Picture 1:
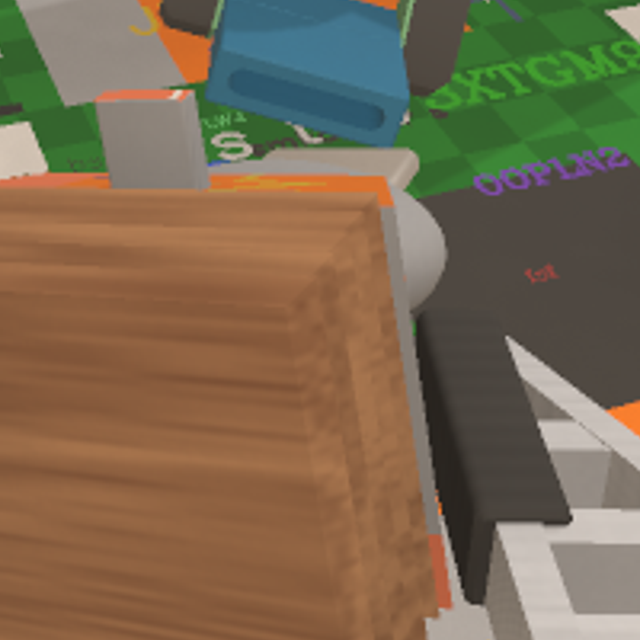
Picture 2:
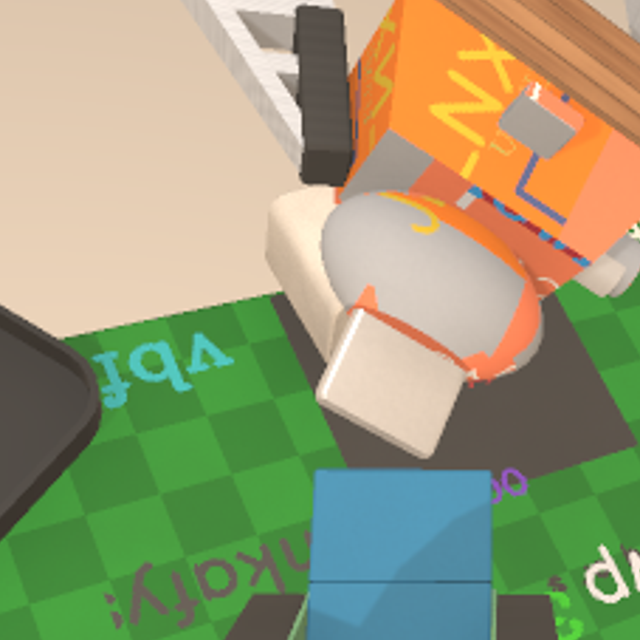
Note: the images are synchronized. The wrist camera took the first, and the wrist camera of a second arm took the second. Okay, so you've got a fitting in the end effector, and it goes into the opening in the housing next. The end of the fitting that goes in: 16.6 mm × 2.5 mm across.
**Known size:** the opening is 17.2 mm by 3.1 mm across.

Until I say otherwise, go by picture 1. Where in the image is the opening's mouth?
(306, 99)

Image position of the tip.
(343, 159)

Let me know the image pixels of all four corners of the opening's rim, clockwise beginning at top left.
(234, 66), (387, 108), (378, 133), (226, 91)

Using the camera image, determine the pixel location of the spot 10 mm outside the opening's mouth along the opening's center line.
(307, 144)

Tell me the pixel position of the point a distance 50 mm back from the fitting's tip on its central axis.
(127, 422)

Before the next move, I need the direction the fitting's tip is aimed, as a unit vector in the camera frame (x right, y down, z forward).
[0.44, -0.29, 0.85]

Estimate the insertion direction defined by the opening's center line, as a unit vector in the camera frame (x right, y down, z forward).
[0.11, -0.39, 0.92]

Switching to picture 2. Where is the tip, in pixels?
(372, 429)

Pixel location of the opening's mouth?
(405, 478)

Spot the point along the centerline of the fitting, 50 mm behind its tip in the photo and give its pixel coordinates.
(511, 115)

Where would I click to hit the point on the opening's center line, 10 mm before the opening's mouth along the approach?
(407, 402)

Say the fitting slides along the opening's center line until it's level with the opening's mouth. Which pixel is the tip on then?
(370, 483)

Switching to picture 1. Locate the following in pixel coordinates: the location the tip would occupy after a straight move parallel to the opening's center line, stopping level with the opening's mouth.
(341, 126)

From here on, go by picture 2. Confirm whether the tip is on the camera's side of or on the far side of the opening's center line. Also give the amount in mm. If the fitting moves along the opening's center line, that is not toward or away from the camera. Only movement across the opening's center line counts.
Far side, 2.4 mm

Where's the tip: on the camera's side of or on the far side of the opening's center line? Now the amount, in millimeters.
Far side, 2.4 mm

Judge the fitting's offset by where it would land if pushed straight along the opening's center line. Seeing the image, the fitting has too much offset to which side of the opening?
The left

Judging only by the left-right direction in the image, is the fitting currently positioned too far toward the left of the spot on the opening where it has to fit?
Yes

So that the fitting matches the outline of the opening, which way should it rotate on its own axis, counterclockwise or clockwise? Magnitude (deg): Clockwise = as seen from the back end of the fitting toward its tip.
Clockwise, 26.6°

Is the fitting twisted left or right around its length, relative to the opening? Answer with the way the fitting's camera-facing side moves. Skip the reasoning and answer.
Right

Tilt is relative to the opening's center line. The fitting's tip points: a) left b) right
a

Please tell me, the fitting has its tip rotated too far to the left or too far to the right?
Too far to the left.

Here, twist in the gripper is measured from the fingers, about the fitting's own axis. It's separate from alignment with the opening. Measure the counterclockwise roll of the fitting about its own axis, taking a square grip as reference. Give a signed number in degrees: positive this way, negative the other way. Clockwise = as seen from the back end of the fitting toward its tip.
11.7

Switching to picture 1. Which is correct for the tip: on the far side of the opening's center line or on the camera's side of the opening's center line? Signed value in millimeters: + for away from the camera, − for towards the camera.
3.3
